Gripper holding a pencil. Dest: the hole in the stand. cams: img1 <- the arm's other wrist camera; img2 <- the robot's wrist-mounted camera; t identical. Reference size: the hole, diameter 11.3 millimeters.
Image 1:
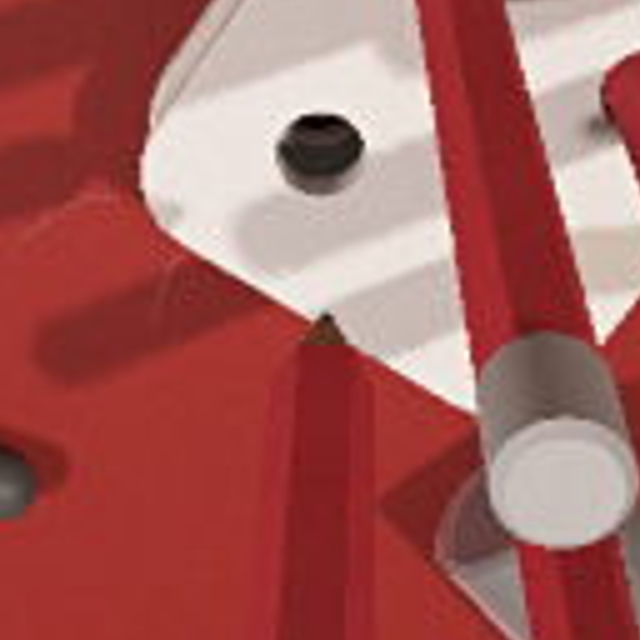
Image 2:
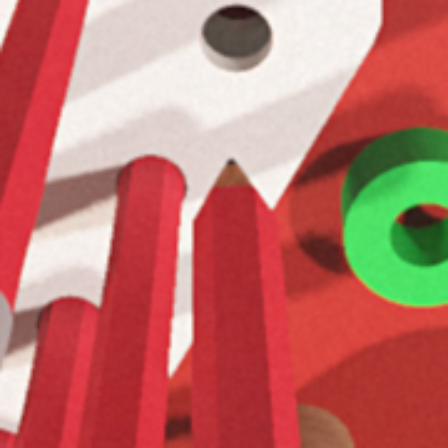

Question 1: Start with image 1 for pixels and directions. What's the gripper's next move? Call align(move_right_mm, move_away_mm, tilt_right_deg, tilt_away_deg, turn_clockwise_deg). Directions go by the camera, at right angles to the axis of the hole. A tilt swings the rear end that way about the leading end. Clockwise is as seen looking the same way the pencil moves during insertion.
align(-0.2, -0.4, 2, 1, 0)
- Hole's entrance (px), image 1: x=320, y=154
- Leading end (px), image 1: x=326, y=316
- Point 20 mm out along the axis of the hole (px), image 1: x=322, y=224
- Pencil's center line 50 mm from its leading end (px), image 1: x=312, y=595
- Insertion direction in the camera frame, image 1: [0.02, -0.34, 0.94]
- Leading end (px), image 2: x=231, y=161
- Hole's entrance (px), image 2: x=236, y=38
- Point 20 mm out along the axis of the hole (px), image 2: x=235, y=93
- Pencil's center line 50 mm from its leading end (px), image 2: x=243, y=391
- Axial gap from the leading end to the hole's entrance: 41.6 mm
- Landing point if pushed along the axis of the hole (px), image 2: x=234, y=36
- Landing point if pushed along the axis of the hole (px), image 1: x=322, y=157
